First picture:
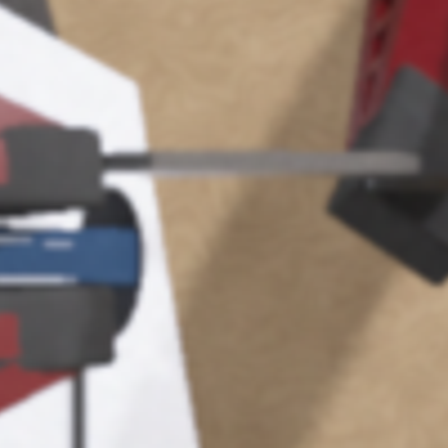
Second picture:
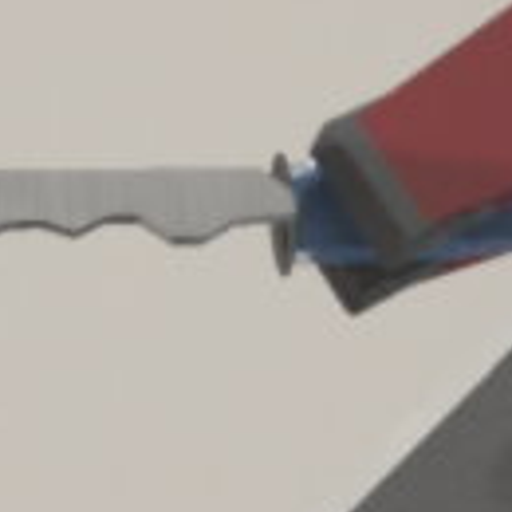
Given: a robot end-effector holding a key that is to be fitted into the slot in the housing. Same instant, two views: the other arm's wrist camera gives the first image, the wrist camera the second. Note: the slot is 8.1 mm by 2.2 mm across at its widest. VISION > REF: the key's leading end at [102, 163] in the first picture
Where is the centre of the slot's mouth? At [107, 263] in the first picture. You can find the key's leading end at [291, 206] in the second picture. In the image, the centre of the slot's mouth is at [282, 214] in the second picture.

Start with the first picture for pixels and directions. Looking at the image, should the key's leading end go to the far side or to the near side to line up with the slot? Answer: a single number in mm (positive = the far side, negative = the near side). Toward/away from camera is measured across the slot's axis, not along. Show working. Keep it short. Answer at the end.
The first picture: leading end at [102, 163], slot at [107, 263]
The second picture: leading end at [291, 206], slot at [282, 214]
Let g be the gap along the axis, d the offset away from the first picture's camera, and s the offset downward in the first picture
s ≈ -8.9 mm
In the first picture it looks -0.8 mm out along the axis: 0.89 g - 0.45 d - 0.02 s = -0.8
In the second picture it looks -0.8 mm across the axis (down is positive): 0.86 d + 0.52 s = -0.8
Solving: g = 1.2 mm, d = 4.5 mm
Answer: -4.5
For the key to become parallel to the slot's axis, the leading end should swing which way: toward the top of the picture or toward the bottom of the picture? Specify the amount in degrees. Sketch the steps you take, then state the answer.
Leading end at [102, 163]
30 mm back along its center line: [373, 166]
If it were straight, that would be at [371, 181]
The difference has a component of 15.2 px toward the top of the picture
At about 10.01 px/mm, that's 15.2 / 10.01 = 1.5 mm
Its tail end leans asin(1.5 / 30) = 3° that way, so its leading end points toward the bottom of the picture
Answer: Up, 3°
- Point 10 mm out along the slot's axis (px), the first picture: [205, 266]
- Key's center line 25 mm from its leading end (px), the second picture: [48, 208]
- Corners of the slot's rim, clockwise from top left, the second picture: [279, 177], [288, 245], [285, 252], [275, 185]
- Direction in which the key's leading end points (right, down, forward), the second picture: [0.99, -0.01, 0.14]
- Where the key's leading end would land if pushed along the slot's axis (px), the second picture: [302, 205]
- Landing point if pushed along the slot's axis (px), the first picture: [90, 162]
